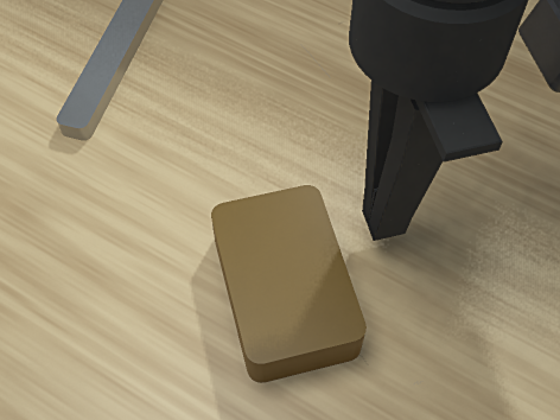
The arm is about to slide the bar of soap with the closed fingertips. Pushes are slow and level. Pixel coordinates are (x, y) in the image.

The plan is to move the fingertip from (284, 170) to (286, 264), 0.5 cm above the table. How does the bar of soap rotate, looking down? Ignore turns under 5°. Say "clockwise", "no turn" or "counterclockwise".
no turn
